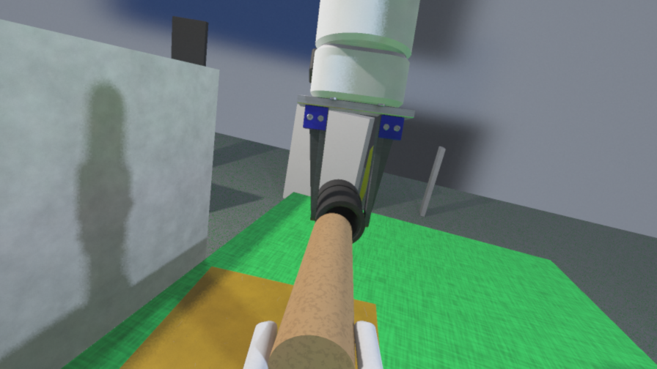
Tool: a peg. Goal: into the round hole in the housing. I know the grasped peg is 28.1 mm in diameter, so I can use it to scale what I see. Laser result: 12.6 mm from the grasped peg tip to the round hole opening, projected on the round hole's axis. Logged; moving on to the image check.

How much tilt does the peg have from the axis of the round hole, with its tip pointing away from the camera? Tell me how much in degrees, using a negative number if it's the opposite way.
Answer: +5
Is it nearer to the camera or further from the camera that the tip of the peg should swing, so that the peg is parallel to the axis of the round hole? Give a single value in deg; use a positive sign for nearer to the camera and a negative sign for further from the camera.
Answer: +5
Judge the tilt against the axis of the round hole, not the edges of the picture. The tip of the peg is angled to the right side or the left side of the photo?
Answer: It is angled to the right side.
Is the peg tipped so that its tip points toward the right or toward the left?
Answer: Its tip points toward the right.
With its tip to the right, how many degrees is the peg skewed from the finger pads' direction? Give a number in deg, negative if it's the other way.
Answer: +4
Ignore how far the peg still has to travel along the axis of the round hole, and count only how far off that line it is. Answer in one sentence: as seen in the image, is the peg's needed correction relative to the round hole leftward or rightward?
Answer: Its needed correction is rightward.
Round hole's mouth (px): [340, 224]
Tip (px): [332, 231]
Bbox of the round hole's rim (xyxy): [321, 207, 358, 240]
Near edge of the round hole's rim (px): [339, 207]
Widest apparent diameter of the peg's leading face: 39 px
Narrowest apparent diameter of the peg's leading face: 36 px
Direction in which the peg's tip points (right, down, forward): [0.07, -0.21, 0.97]
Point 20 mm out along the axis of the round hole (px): [341, 236]
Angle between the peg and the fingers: 9 degrees
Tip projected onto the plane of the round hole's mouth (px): [332, 224]
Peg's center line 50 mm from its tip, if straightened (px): [333, 272]
